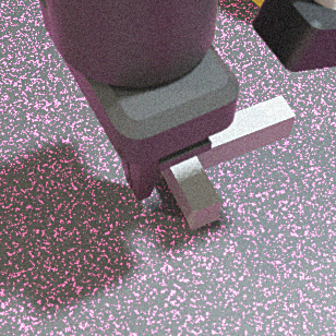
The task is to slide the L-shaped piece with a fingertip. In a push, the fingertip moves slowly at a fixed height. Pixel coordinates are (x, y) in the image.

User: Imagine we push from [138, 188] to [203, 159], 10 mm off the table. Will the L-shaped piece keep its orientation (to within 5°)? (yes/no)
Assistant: yes
